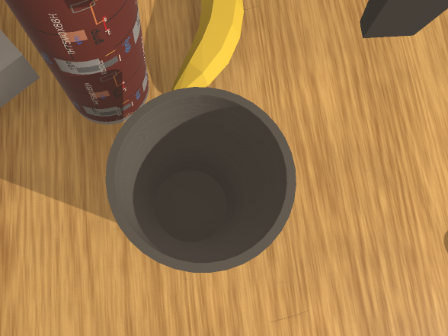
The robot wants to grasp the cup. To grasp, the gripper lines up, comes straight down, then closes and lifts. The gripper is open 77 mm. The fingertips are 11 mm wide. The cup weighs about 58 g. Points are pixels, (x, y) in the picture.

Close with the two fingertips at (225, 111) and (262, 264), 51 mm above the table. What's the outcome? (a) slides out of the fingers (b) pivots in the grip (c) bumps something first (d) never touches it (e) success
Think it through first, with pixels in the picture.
Way in: clear.
The fingers overlap it by 37 mm from their tips.
Width at the pads: 66 mm
Once gripped, the pads press on it about 20° from head-on.
Weight: about 58 g
Center of mass: (194, 194), 24 mm horizontally from the middle of where it's gripped
The pads can hold that.
Answer: e
